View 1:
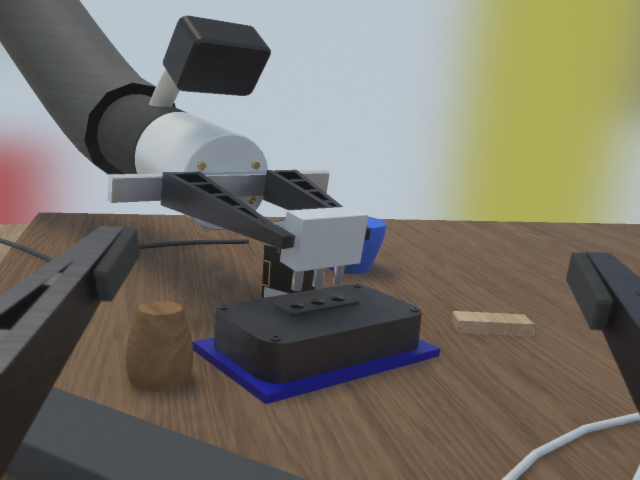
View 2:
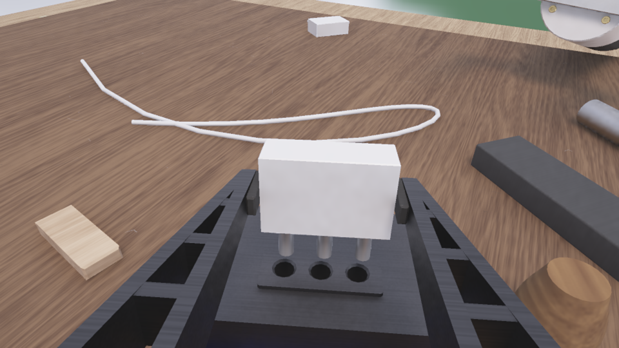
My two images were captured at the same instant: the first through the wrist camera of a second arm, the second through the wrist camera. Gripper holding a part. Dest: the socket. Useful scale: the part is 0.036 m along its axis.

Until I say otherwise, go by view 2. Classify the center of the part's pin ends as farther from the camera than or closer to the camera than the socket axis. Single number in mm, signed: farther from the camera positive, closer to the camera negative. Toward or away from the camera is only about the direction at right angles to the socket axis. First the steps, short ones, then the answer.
View 2: lower end at (324, 253), socket at (320, 270)
View 1: lower end at (317, 285), socket at (317, 302)
Let g be the gap along the axis, d the offset away from view 2's camera, and s the offset to the right in view 2
s ≈ 0.8 mm
In view 2 it looks 5.1 mm out along the axis: 0.66 g + 0.75 d = 5.1
In view 1 it looks 7.5 mm out along the axis: 0.95 g - 0.24 d - 0.2 s = 7.5
Solving: g = 8.0 mm, d = -0.2 mm
So: -0.2
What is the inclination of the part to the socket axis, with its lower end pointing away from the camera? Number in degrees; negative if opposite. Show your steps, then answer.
Lower end at (324, 253)
30 mm back along its center line: (328, 169)
If it were straight, that would be at (328, 176)
The difference has a component of 7.2 px farther from the camera
At about 2.07 px/mm, that's 7.2 / 2.07 = 3.5 mm
Its tail end leans asin(3.5 / 30) = 7° that way, so its lower end points closer to the camera
So: -7
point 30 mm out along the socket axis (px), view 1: (322, 240)
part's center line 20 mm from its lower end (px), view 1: (323, 245)
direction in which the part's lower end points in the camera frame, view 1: [-0.14, 0.94, 0.31]
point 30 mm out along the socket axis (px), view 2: (324, 198)
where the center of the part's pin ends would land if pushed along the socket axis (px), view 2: (323, 271)
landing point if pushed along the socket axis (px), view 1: (316, 302)
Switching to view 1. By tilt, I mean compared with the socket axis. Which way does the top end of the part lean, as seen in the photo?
Right
